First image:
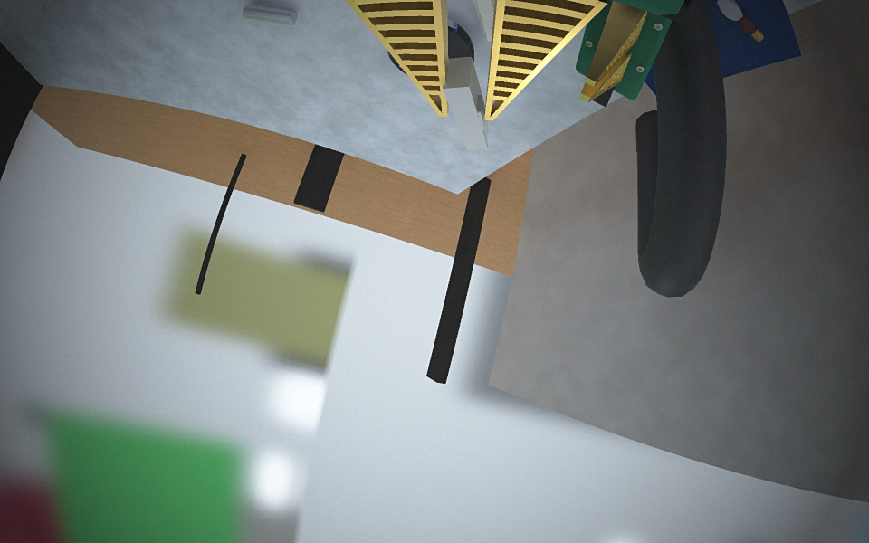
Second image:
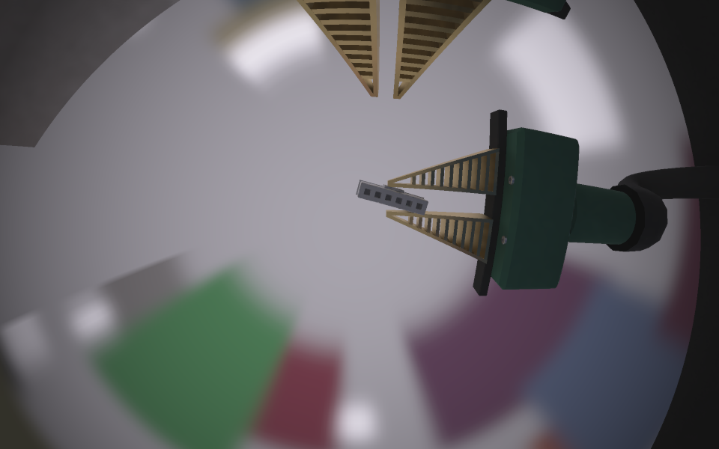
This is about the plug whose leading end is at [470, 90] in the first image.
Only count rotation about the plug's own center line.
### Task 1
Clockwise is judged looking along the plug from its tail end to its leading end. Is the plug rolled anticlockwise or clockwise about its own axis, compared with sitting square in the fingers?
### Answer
anticlockwise
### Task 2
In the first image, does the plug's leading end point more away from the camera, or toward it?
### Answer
away
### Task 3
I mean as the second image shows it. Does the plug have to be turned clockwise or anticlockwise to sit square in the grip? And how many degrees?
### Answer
anticlockwise, 13°
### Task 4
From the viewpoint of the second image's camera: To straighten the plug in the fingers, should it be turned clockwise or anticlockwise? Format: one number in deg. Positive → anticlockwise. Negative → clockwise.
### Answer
+13
